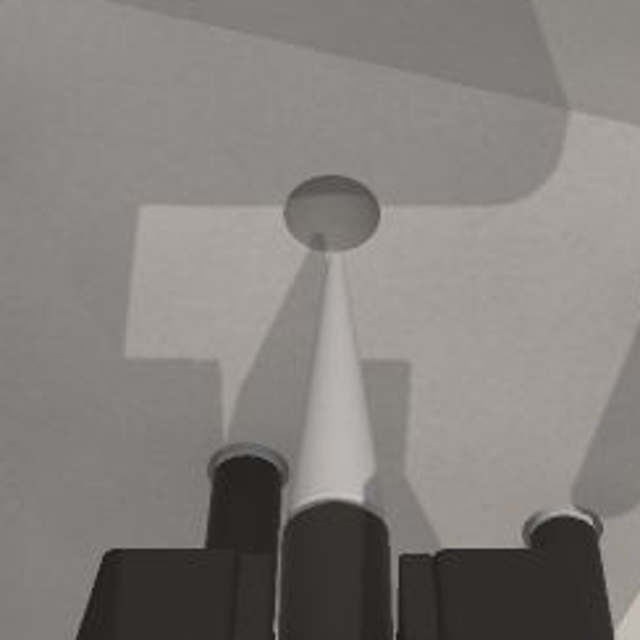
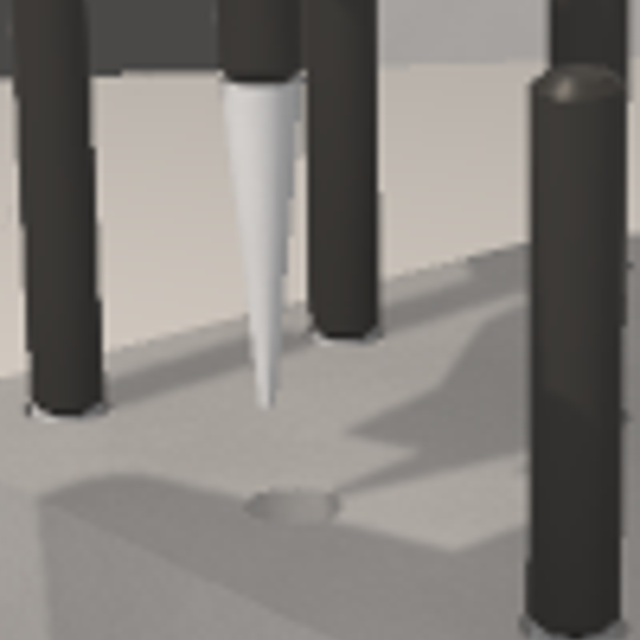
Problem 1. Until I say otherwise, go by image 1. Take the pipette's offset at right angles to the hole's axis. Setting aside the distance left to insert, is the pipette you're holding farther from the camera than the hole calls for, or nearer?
Nearer

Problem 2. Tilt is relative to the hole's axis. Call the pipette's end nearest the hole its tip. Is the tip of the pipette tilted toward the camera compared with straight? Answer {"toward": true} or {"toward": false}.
{"toward": true}

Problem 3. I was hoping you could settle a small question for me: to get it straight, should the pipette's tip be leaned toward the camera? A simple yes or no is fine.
No
